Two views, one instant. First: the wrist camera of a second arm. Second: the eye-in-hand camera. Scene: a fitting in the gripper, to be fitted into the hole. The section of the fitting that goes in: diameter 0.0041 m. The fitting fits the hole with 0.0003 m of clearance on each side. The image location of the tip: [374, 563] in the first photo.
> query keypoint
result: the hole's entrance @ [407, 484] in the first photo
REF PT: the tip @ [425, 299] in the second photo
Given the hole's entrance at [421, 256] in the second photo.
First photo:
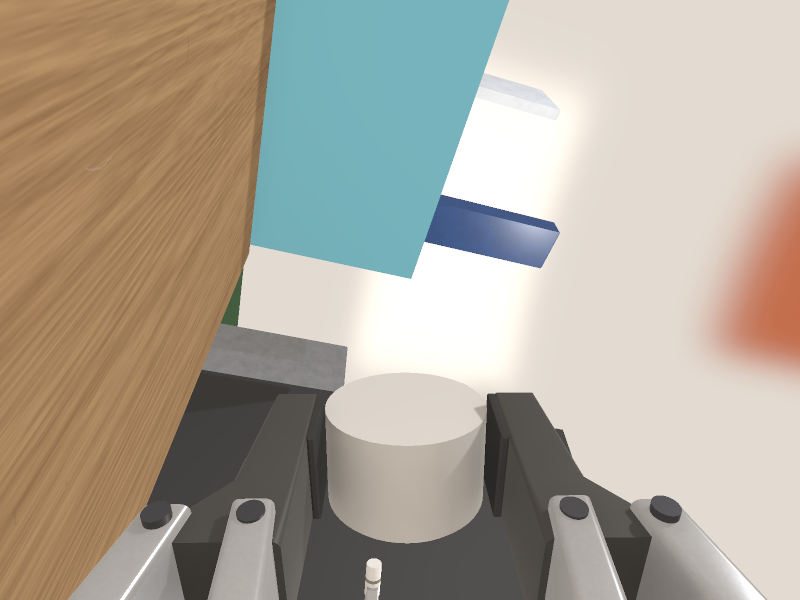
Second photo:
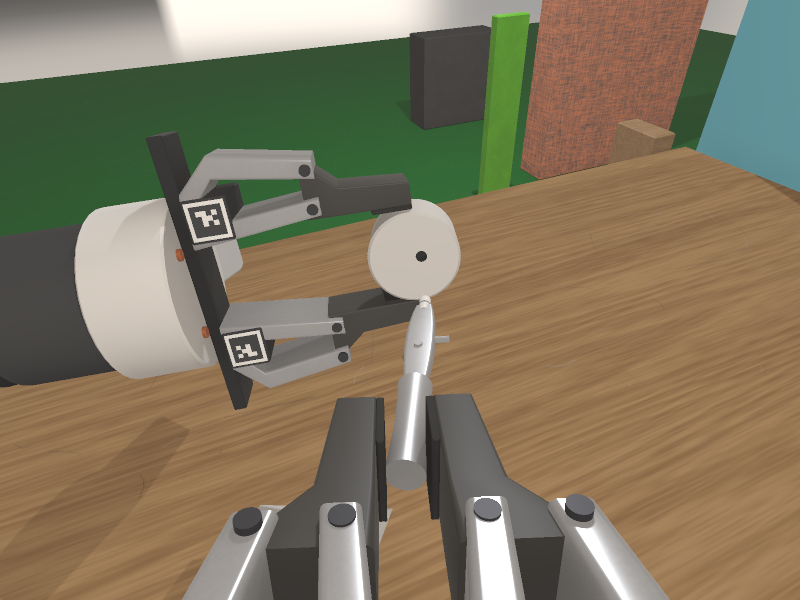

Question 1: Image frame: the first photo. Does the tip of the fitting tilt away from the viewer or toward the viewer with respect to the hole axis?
Away
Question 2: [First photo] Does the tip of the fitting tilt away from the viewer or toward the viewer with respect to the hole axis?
Away
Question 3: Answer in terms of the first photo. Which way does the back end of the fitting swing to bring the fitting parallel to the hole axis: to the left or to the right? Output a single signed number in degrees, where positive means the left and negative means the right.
-4
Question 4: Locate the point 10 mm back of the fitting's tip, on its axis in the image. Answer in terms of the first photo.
[371, 596]
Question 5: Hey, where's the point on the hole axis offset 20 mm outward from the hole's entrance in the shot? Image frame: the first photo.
[406, 549]
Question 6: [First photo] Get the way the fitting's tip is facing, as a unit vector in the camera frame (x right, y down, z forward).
[0.07, -0.99, -0.14]
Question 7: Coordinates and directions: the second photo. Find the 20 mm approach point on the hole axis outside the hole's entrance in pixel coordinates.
[422, 274]
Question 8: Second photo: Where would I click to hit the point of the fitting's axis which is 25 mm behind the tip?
[420, 336]
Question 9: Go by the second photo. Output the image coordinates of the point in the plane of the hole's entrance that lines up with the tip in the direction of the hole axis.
[423, 276]
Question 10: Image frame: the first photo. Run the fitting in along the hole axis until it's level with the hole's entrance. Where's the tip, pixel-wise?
[373, 484]
